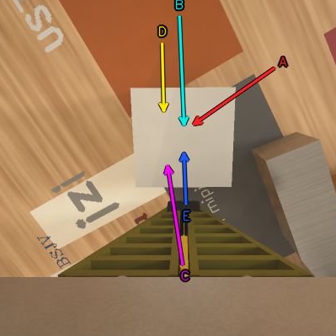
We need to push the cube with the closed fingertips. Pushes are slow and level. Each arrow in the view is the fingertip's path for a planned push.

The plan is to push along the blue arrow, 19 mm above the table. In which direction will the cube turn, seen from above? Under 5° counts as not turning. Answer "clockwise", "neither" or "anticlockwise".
neither
